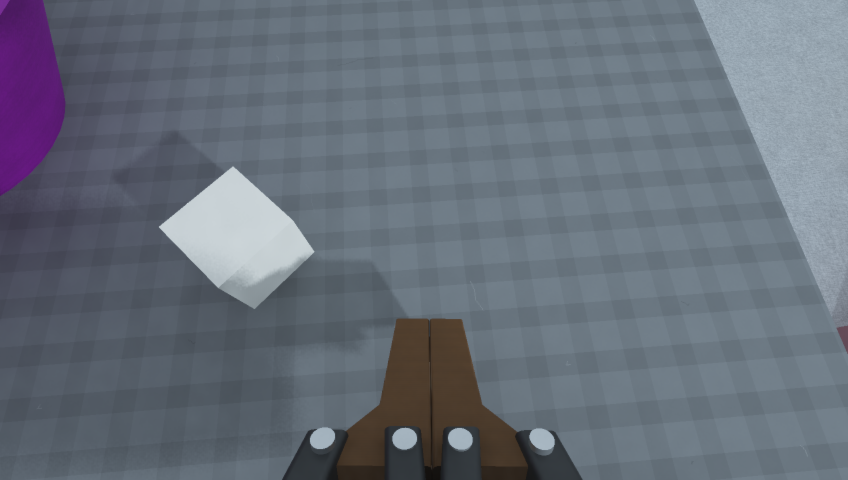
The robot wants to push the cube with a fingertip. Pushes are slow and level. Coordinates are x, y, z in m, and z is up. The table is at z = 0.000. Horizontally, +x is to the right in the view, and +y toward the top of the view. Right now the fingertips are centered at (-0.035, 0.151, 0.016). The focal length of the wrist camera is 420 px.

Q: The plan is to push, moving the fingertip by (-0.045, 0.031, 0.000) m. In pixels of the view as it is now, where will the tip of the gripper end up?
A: (281, 234)

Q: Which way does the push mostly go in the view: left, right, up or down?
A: left

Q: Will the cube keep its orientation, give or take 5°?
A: No
